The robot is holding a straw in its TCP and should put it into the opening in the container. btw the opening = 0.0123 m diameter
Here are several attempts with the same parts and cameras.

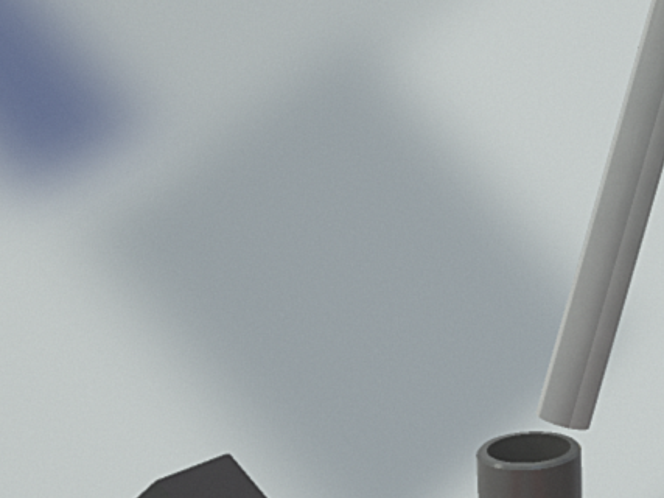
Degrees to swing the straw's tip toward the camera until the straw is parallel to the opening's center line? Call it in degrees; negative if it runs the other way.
-4
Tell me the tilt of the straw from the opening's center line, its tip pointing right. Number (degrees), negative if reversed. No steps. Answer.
-17
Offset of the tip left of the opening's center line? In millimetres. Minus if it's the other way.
-5.1
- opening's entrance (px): [529, 447]
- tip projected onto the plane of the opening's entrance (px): [563, 442]

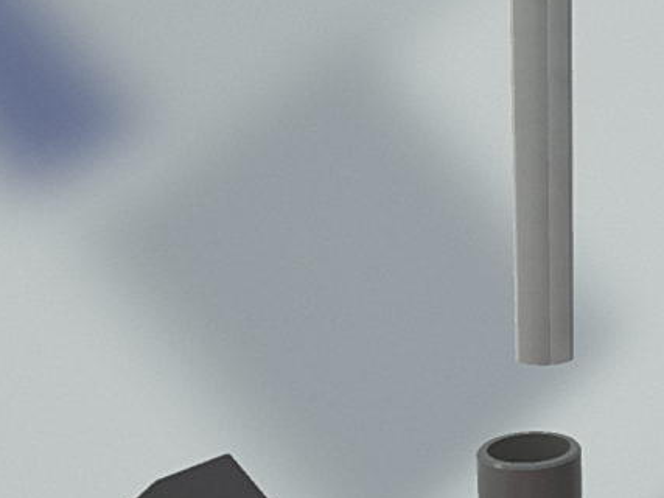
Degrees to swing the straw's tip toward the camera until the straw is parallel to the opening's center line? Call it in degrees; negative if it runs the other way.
1
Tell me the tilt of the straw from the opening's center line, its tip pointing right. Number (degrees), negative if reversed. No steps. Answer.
-1
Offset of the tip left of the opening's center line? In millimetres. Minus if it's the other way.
-2.7
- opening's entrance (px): [529, 447]
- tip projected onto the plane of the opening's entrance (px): [547, 449]

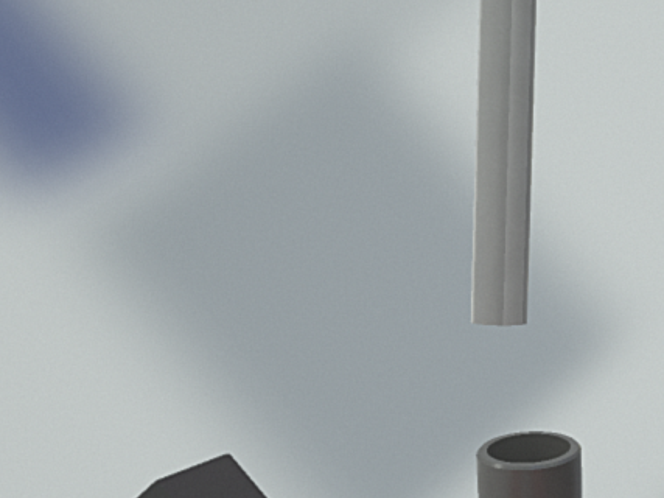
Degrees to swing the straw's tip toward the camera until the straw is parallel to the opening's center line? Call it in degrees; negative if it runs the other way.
-5
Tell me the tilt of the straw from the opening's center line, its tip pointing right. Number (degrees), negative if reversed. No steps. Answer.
-4
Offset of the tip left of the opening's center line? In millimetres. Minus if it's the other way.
3.7
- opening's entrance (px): [529, 447]
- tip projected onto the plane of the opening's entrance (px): [503, 439]

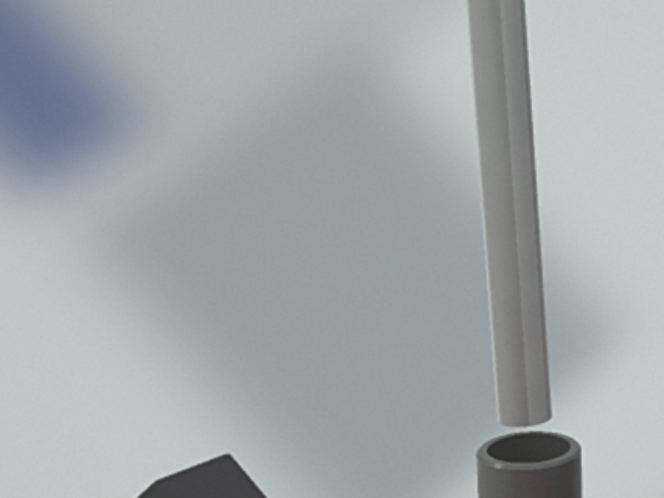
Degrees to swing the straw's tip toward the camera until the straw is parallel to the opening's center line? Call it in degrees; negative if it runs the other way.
0
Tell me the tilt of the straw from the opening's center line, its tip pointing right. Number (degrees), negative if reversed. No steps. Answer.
2
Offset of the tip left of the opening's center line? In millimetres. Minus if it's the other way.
0.4
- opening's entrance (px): [529, 447]
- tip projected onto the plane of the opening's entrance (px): [525, 434]

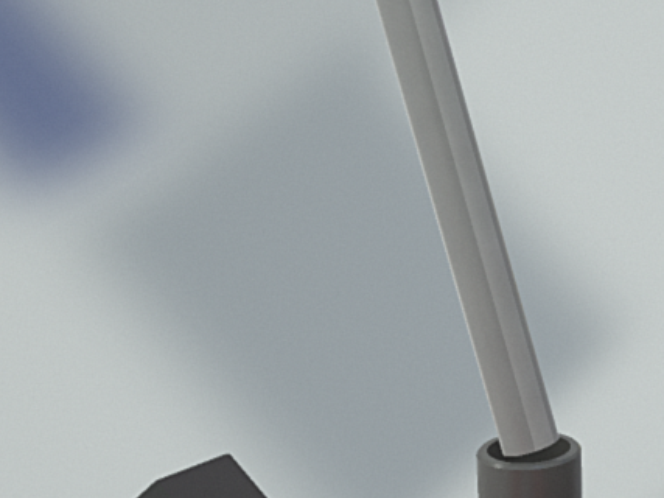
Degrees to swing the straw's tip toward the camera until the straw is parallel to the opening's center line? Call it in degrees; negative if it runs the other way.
-6
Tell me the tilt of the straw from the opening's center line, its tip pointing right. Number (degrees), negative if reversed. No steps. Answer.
13
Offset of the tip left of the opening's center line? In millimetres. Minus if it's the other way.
-0.3
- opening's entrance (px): [529, 447]
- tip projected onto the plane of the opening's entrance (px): [531, 453]
